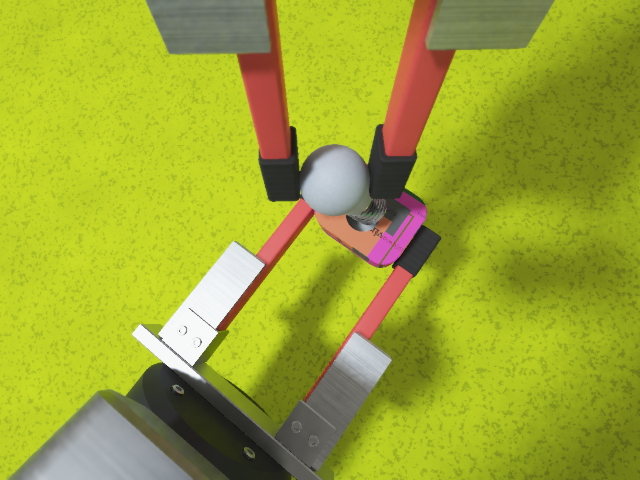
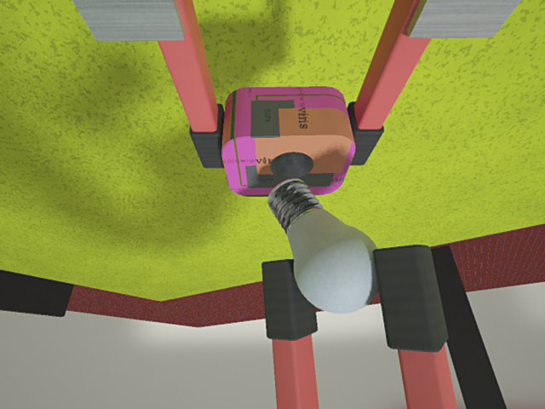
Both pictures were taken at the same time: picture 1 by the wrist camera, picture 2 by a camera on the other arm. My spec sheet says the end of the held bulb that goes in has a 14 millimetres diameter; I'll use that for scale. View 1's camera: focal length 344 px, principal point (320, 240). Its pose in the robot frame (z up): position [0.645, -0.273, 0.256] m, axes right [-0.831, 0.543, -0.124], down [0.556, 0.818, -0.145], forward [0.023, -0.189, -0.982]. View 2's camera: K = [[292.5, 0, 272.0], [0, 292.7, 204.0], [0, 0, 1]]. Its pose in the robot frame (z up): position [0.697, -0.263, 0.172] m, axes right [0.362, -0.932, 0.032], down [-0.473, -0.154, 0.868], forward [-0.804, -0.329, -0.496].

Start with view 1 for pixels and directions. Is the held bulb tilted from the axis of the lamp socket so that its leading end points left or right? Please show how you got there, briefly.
Leading end at (370, 208)
30 mm back along its center line: (332, 179)
If it were straight, that would be at (373, 186)
The difference has a component of 41.0 px left
At about 3.2 px/mm, that's 41.0 / 3.2 = 12.8 mm
Its back end leans asin(12.8 / 30) = 25° that way, so its leading end points right
Answer: right

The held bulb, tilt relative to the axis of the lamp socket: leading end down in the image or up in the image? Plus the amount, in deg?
down, 7 degrees

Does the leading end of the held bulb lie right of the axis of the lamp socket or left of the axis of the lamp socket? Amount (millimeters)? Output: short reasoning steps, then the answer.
Leading end at (370, 208), lamp socket at (363, 214)
Gap along the axis ≈ 9.4 mm
Pushed straight in, it lands at (370, 214)
Its miss has a component of 7.2 px right
Scale that way ≈ 2.41 px/mm
Offset = 7.2 / 2.41 = 3.0 mm
Answer: right, 3.0 mm
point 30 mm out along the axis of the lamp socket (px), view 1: (363, 195)
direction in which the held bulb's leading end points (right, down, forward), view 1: [0.53, 0.24, 0.81]
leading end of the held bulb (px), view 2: (285, 193)
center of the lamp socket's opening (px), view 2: (291, 166)
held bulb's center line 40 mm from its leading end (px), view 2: (363, 305)
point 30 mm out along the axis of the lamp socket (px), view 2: (298, 252)
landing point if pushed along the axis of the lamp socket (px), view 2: (284, 169)
